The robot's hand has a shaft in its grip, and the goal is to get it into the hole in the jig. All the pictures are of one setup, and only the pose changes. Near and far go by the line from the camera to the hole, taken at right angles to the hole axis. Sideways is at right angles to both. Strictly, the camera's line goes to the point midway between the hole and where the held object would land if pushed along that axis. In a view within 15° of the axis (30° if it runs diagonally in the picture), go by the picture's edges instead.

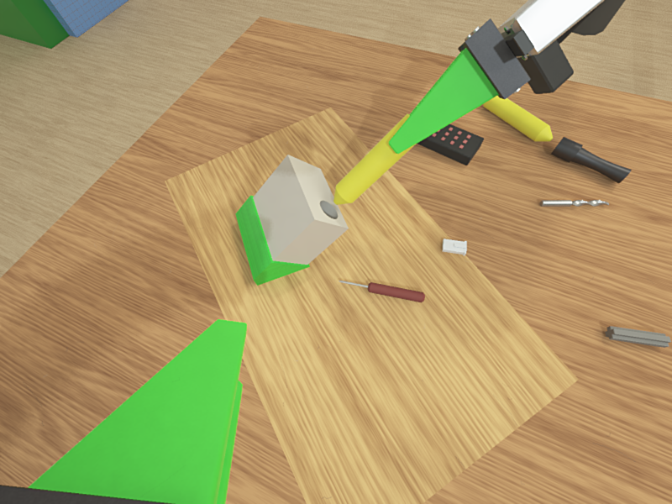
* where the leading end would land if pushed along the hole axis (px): (330, 207)
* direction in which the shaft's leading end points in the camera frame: [-0.66, 0.56, 0.51]
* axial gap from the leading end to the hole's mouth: 7.3 mm

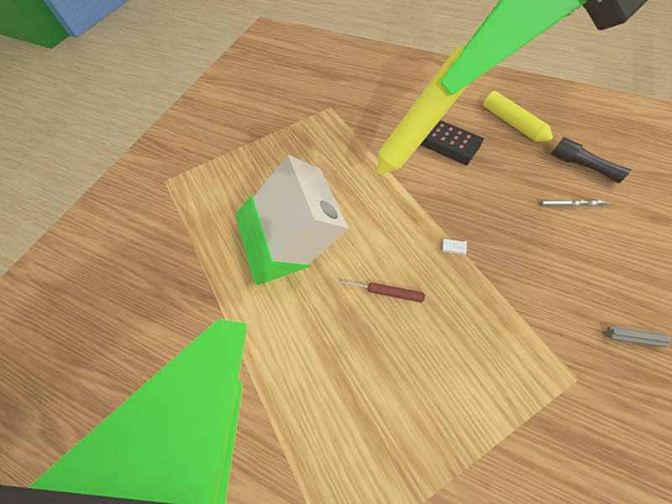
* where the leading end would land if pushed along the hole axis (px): (331, 218)
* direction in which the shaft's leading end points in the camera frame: [-0.53, 0.65, 0.55]
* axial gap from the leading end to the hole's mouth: 60.7 mm

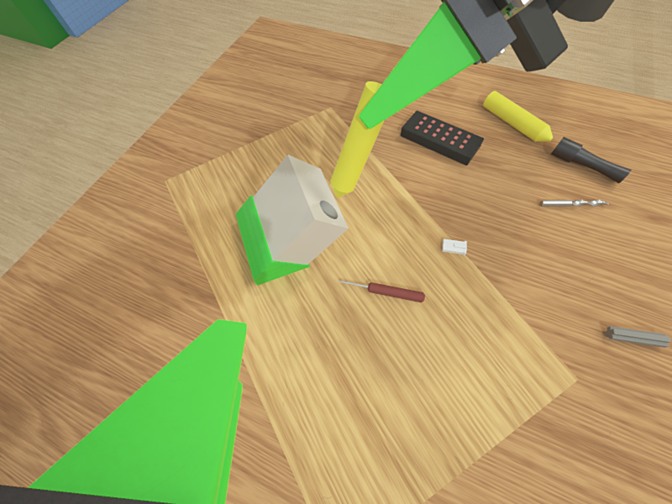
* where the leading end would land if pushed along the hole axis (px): (326, 207)
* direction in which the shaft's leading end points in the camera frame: [-0.30, 0.63, 0.72]
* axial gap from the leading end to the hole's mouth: 16.4 mm

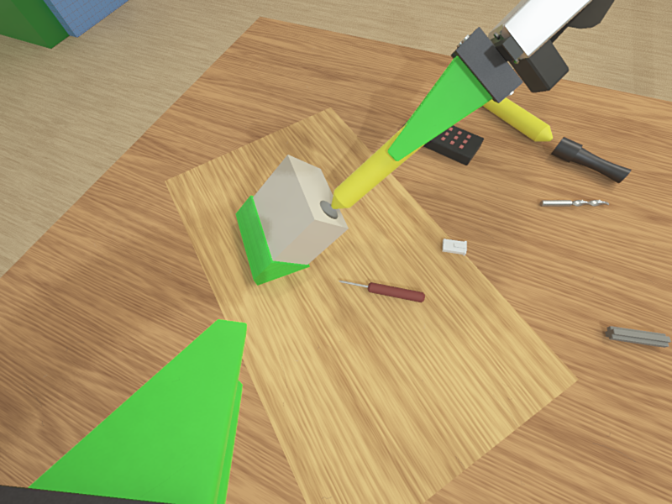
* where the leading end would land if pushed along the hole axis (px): (331, 208)
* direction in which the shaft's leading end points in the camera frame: [-0.69, 0.54, 0.48]
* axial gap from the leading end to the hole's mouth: 2.4 mm
